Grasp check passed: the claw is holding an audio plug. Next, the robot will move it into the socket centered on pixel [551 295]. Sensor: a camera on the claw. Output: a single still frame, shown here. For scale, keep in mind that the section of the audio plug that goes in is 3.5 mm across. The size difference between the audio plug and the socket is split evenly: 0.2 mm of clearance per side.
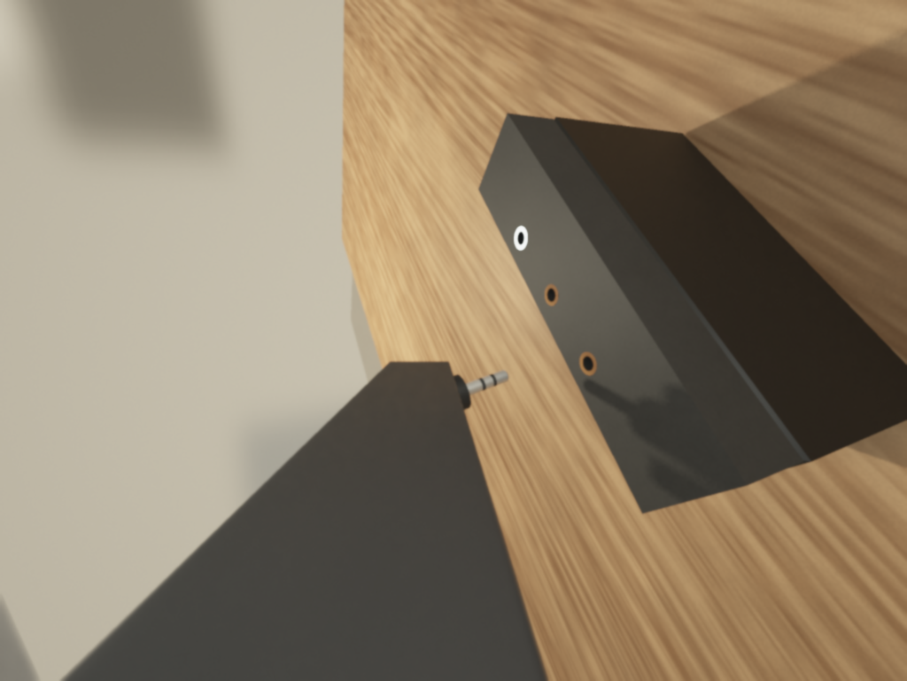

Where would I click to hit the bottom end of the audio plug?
(506, 375)

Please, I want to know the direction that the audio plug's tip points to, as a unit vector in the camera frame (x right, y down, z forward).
[0.90, -0.28, 0.34]

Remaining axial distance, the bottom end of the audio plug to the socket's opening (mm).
13.4 mm

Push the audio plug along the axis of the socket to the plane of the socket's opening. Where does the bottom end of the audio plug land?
(545, 368)

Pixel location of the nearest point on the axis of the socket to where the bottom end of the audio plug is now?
(510, 298)

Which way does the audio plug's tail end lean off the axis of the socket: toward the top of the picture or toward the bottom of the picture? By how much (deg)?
9 deg down

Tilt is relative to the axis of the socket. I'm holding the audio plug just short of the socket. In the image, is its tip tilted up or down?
Up

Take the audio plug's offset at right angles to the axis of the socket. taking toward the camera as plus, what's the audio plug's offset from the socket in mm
-7.5 mm

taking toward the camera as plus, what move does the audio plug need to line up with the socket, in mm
+7.5 mm
